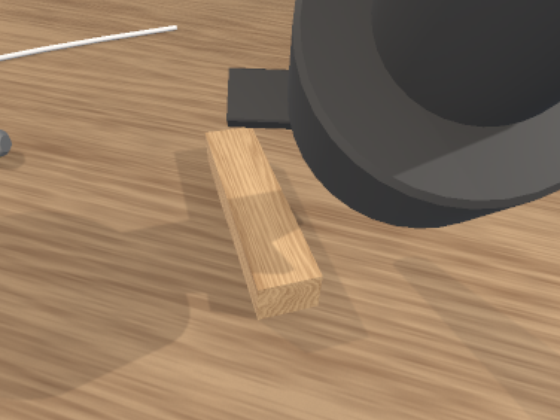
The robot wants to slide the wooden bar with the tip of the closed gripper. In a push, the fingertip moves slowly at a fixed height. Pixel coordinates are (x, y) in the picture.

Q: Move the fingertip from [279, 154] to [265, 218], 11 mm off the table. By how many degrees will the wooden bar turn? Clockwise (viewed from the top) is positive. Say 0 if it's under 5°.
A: 0
